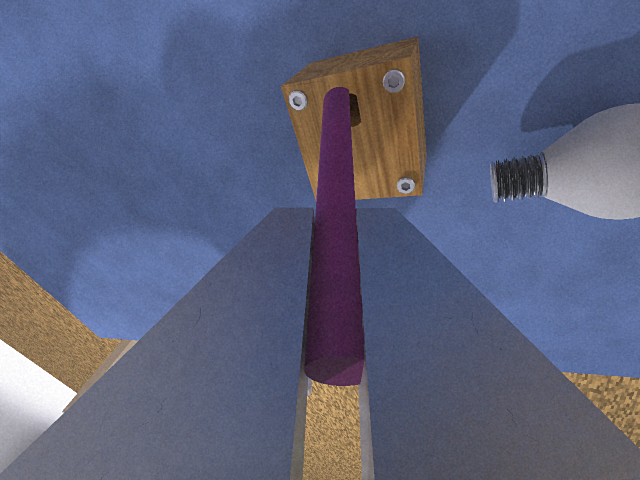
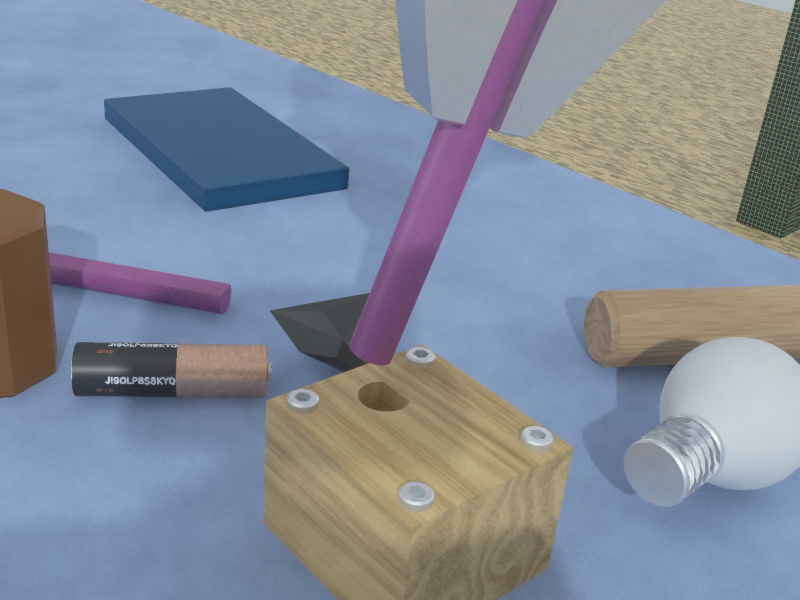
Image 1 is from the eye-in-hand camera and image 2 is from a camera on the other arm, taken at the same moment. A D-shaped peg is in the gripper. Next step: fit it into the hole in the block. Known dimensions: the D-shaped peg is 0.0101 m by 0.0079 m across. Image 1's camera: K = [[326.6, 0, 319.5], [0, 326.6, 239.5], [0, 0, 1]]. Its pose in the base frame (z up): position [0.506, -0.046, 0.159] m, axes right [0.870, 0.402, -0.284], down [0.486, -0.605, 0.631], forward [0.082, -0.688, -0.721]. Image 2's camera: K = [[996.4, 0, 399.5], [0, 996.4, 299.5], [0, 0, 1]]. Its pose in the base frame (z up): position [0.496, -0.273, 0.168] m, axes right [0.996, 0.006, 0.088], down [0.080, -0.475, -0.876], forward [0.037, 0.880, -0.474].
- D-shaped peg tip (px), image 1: [339, 103]
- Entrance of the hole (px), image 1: [348, 110]
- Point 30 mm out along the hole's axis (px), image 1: [325, 148]
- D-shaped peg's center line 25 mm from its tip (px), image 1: [339, 144]
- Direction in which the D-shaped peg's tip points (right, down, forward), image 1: [0.04, -0.72, 0.69]
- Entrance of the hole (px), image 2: [383, 396]
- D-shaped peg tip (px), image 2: [371, 351]
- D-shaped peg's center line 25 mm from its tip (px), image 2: [411, 253]
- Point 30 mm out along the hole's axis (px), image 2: [395, 273]
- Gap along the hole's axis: 0.009 m
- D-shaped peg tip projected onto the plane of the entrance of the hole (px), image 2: [368, 384]
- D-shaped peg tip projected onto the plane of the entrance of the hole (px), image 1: [345, 94]
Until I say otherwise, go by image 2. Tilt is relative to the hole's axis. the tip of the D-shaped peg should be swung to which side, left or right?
right
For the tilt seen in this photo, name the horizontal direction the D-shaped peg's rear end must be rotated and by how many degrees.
Left, 15°
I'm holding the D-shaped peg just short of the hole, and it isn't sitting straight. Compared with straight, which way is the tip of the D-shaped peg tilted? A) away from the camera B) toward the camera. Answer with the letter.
B
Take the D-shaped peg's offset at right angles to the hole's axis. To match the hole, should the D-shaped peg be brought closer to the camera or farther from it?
Closer
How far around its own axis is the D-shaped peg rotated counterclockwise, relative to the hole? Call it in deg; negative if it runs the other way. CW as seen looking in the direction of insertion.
-15
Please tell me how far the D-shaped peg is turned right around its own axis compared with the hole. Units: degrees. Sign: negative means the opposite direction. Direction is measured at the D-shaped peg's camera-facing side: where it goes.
-15
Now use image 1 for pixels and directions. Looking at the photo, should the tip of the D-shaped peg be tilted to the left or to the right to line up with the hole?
To the right.
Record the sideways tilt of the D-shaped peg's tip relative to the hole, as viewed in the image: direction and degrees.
Left, 14°
